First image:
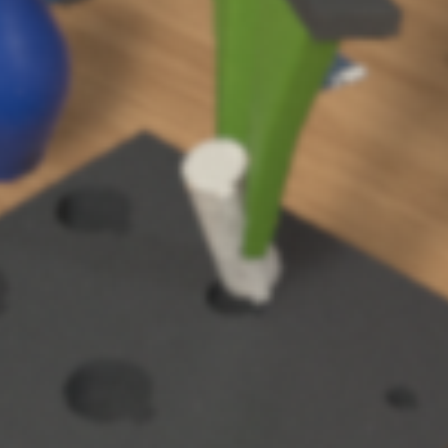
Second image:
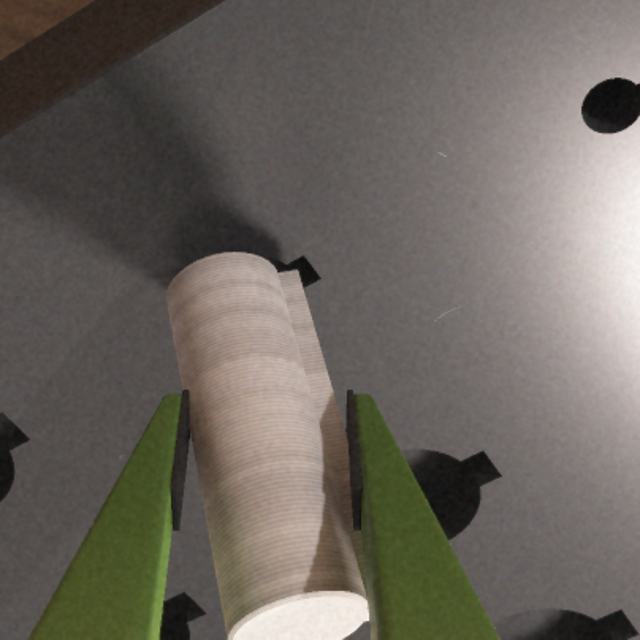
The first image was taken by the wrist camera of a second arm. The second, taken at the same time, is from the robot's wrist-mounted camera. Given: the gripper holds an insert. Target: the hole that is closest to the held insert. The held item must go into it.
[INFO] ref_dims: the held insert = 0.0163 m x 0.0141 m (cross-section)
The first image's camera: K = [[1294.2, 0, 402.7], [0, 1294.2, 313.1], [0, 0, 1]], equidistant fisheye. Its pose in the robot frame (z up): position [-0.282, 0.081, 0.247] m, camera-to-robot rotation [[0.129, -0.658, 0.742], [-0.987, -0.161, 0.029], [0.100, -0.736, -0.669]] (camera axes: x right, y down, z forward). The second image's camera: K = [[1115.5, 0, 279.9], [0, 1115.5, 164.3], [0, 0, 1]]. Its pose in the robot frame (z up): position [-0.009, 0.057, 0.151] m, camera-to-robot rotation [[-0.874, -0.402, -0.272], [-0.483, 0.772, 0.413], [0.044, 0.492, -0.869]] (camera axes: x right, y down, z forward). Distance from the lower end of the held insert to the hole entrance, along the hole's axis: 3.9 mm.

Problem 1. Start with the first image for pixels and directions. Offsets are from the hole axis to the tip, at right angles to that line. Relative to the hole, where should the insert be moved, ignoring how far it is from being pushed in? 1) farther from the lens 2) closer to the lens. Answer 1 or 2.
2
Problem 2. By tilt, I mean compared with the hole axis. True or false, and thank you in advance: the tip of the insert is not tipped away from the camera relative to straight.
False
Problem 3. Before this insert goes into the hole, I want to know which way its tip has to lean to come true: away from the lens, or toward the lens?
Toward the lens
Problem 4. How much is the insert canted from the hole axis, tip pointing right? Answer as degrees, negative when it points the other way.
12
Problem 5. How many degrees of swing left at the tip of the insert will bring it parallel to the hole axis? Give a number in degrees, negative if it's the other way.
12
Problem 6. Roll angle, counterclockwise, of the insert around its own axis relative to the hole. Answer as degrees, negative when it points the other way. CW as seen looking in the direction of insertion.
-32
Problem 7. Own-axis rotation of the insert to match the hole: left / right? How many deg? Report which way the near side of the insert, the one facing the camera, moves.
Right, 32 deg
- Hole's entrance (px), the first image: [234, 296]
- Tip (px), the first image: [251, 272]
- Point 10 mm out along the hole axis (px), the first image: [235, 264]
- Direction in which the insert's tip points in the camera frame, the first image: [0.10, 0.54, 0.84]
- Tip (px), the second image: [222, 287]
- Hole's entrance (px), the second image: [248, 301]
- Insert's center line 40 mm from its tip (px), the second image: [294, 604]
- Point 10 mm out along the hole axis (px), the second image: [250, 351]
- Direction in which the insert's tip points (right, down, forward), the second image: [-0.21, -0.70, 0.68]
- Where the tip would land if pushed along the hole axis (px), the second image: [222, 269]
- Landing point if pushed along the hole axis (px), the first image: [250, 284]
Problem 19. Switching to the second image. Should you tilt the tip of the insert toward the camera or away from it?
away
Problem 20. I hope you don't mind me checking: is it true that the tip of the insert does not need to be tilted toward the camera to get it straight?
Yes
